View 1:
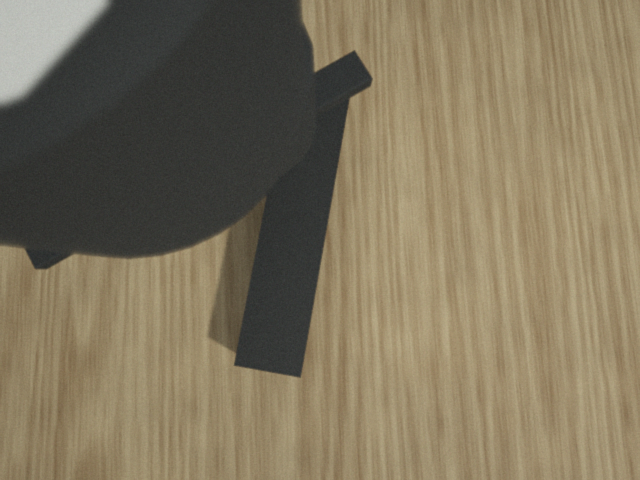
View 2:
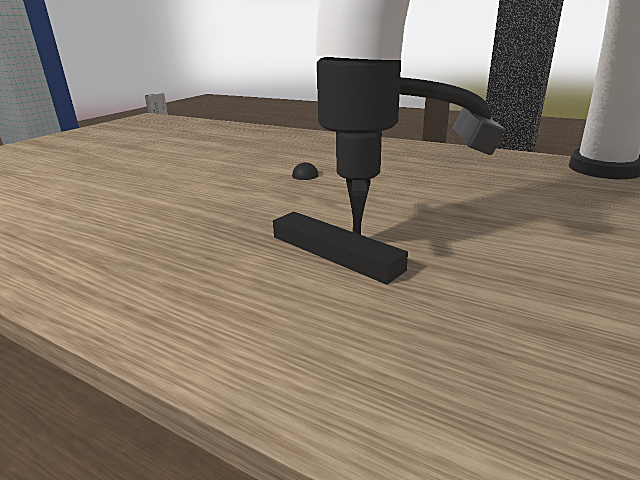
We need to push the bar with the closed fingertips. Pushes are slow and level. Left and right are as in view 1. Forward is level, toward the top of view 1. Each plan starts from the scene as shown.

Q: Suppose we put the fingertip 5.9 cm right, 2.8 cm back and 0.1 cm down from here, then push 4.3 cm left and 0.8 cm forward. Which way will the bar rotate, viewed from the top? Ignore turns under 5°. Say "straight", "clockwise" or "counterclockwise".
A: clockwise

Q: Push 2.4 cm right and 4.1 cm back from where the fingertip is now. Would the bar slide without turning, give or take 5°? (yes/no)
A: no

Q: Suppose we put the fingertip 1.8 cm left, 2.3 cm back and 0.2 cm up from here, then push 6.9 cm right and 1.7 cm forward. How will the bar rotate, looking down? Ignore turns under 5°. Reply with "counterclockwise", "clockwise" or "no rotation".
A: counterclockwise

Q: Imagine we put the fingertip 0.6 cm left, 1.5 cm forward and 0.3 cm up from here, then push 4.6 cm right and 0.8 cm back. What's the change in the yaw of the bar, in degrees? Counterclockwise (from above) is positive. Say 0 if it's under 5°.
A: -27

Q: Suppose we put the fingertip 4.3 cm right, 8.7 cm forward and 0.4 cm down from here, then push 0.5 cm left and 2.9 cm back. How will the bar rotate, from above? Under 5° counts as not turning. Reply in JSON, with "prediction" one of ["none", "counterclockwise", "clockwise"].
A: {"prediction": "none"}

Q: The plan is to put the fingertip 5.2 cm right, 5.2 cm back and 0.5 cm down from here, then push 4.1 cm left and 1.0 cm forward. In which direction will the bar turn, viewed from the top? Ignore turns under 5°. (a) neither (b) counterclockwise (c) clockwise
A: c

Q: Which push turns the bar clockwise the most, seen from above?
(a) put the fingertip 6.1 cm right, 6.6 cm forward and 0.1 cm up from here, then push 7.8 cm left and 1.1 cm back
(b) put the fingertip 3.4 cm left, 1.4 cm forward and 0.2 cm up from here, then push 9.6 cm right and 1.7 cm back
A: (b)

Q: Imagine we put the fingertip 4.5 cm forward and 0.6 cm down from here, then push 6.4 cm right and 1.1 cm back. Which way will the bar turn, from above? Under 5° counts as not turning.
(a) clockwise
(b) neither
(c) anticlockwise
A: a

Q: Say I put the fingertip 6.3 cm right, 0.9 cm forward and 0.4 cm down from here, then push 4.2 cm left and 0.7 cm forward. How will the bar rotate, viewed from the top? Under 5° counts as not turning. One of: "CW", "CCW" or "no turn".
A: CCW

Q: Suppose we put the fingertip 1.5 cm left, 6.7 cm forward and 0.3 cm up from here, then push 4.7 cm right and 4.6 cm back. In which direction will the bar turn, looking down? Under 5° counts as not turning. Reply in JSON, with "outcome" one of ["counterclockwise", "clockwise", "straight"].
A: {"outcome": "clockwise"}

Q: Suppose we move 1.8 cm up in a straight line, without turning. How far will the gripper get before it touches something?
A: All the way
